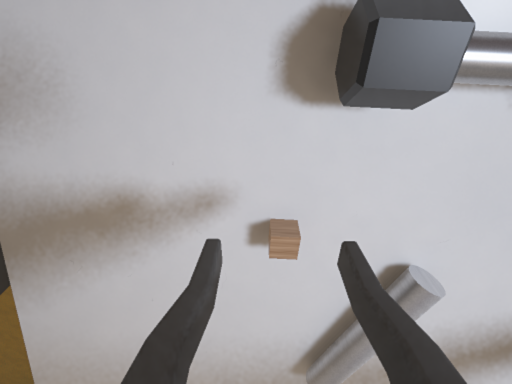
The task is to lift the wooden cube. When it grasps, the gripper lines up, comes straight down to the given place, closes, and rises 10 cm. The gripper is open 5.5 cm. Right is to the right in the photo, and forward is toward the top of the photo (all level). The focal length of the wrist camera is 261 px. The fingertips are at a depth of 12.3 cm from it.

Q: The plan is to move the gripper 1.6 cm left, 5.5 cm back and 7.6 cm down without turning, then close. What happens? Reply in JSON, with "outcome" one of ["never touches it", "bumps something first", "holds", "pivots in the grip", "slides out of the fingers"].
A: {"outcome": "bumps something first"}
